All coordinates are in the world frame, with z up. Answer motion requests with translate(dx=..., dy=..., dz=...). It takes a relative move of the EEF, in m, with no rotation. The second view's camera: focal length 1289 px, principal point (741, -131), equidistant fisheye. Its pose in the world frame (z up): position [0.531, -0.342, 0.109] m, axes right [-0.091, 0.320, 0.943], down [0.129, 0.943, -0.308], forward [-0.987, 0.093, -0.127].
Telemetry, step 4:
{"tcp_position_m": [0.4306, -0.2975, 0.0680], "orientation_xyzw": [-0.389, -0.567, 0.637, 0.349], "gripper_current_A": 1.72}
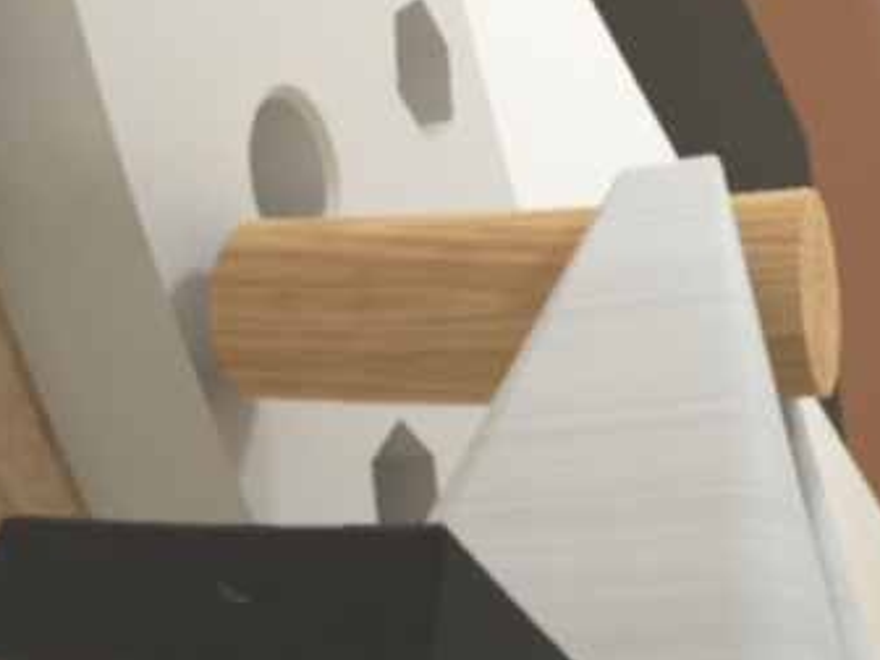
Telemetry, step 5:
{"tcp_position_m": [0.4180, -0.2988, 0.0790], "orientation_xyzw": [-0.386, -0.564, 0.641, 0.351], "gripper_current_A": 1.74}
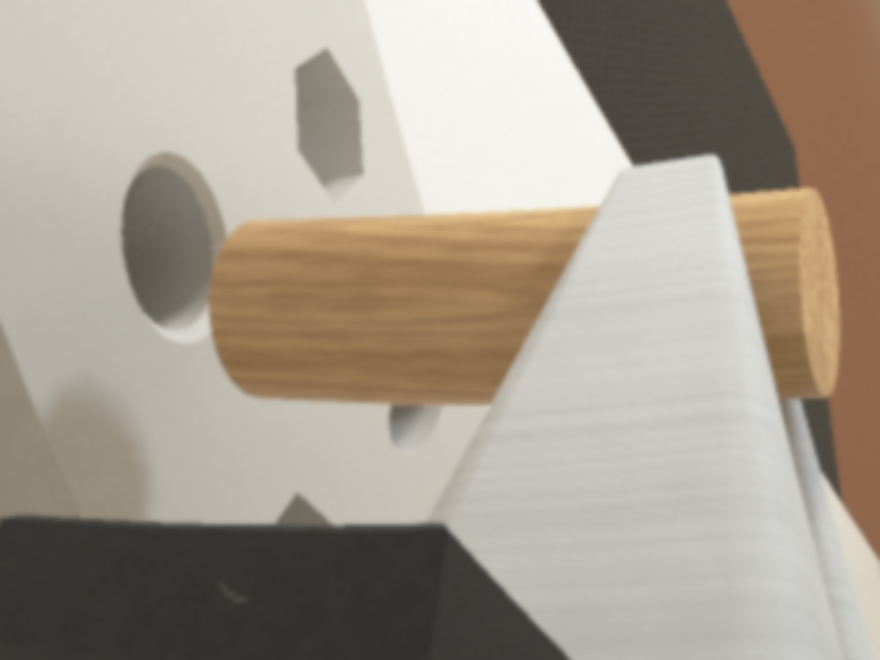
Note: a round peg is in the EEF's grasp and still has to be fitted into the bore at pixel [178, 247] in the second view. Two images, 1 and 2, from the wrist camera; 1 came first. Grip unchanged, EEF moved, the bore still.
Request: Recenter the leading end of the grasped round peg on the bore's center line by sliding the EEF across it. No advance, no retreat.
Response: translate(dx=-0.0101, dy=-0.0042, dz=0.0005)
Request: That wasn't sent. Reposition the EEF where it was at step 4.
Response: translate(dx=0.0126, dy=0.0013, dz=-0.0110)
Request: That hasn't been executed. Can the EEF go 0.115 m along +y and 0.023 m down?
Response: translate(dx=0.0000, dy=0.1150, dz=-0.0230)
